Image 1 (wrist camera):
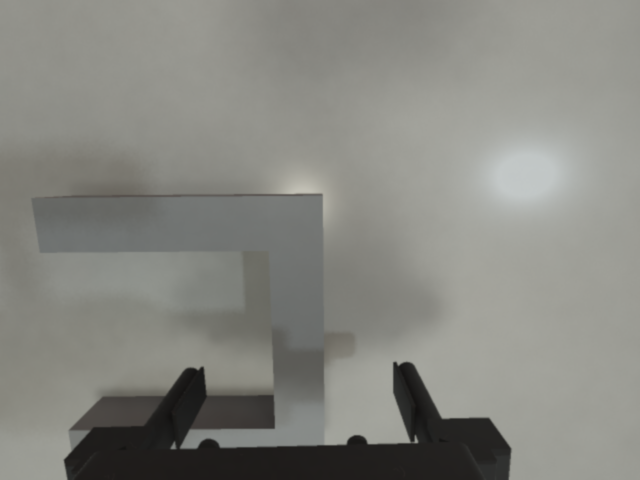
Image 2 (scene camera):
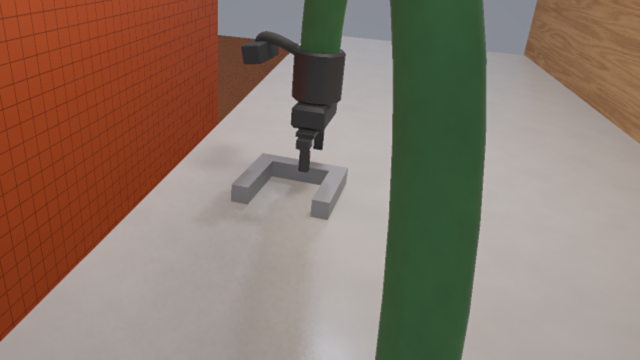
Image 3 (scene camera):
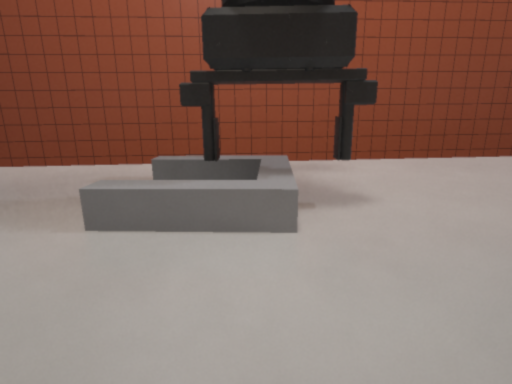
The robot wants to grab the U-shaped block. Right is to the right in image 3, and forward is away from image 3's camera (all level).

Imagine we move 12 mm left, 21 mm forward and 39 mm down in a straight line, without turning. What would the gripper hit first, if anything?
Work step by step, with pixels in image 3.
Path of the gripper's tip: (276, 159) to (257, 209)
Height above the table: 30 mm to -9 mm
After 36 mm, a finger hits the table at (316, 201).
Answer: The table
